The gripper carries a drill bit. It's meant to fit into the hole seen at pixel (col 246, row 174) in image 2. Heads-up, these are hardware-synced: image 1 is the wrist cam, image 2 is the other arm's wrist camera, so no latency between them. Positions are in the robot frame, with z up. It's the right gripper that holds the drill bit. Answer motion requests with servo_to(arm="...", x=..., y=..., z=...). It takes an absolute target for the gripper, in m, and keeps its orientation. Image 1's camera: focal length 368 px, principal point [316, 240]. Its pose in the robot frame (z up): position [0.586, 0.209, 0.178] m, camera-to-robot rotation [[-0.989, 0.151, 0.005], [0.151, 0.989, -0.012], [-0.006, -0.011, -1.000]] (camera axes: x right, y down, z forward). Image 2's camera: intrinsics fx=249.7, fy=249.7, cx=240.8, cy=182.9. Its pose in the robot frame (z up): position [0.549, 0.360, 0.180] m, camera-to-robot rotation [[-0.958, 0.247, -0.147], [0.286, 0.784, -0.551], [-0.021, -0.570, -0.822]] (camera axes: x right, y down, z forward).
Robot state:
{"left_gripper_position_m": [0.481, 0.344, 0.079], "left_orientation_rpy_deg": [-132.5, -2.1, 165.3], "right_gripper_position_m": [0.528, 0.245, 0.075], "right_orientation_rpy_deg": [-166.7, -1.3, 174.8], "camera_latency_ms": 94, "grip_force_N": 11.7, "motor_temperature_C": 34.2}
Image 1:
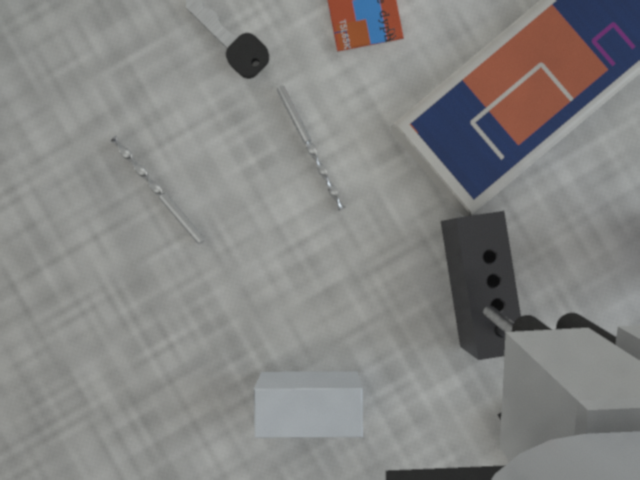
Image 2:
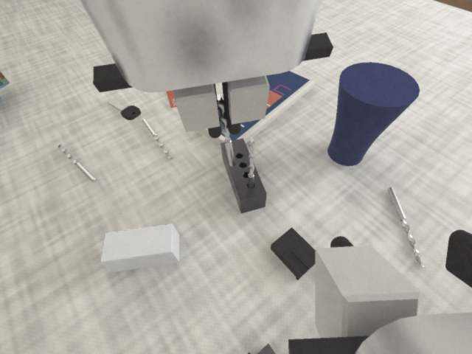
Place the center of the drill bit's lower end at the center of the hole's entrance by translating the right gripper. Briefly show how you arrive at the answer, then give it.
Now at [0.528, 0.245, 0.075]
Move by [-0.010, 0.002, -0.015]
x: 0.528 - 0.010 = 0.518
y: 0.245 + 0.002 = 0.247
z: 0.075 - 0.015 = 0.060
Answer: servo_to(arm="right", x=0.518, y=0.247, z=0.060)
